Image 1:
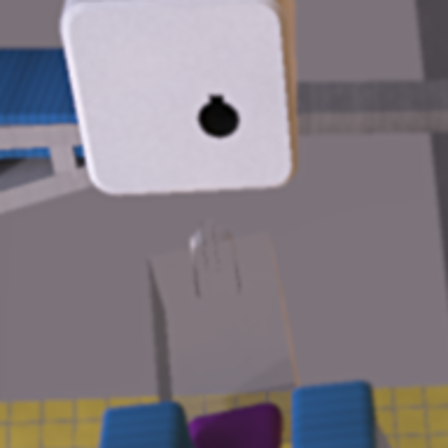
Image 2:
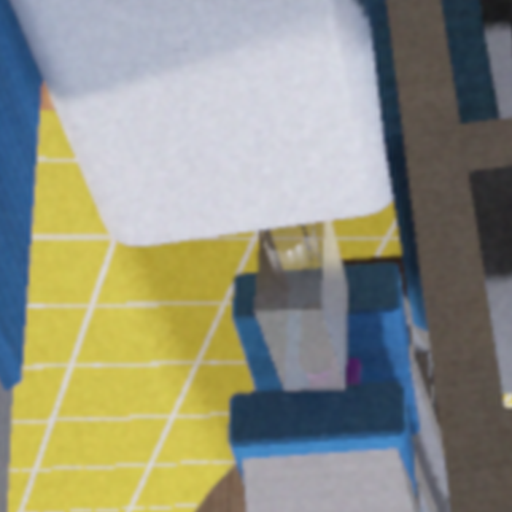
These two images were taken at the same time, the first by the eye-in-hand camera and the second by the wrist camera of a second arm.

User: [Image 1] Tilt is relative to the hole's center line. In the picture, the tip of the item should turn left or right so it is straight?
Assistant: right

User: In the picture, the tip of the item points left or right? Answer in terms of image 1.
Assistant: left

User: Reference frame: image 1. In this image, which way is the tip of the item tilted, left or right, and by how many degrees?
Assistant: Left, 6 degrees

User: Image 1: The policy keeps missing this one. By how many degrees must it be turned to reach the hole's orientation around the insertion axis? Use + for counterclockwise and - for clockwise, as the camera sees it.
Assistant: -7°

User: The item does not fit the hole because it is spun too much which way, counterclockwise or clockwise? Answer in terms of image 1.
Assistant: counterclockwise

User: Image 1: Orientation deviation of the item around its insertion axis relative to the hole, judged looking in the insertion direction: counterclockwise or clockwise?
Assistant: counterclockwise

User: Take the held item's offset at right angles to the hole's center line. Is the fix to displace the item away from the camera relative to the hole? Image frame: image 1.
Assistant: Yes

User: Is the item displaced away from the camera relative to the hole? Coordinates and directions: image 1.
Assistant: No
